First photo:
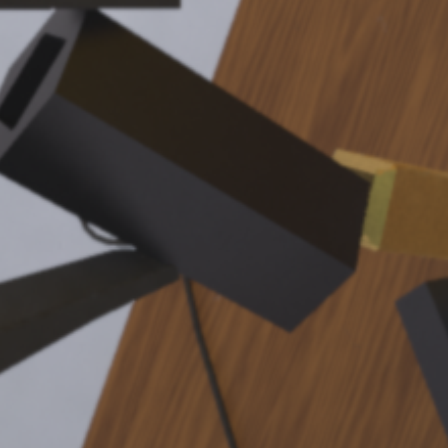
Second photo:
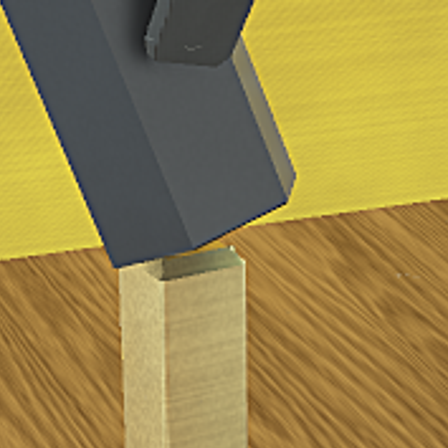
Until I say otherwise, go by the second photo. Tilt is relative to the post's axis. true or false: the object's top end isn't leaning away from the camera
false

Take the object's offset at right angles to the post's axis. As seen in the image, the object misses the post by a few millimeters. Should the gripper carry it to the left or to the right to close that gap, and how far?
To the left, 3 mm

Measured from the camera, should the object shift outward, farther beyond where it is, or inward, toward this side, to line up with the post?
Outward

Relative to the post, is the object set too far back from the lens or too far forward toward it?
Too far forward toward the lens, 7 mm.

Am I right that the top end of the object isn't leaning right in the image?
Yes
